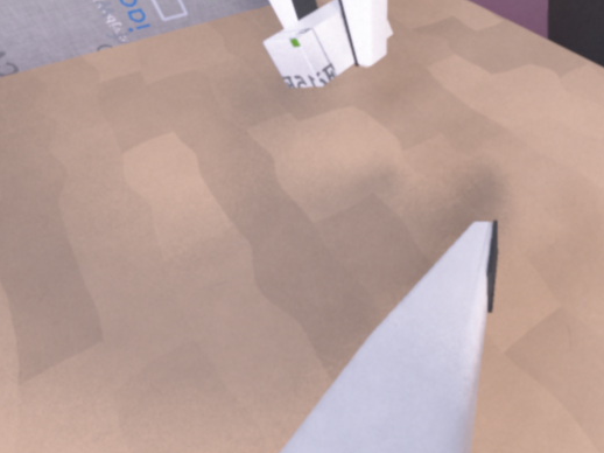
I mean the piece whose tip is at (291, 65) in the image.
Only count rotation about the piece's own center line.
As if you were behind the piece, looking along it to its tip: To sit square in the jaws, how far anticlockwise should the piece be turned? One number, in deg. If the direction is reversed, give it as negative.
13.5
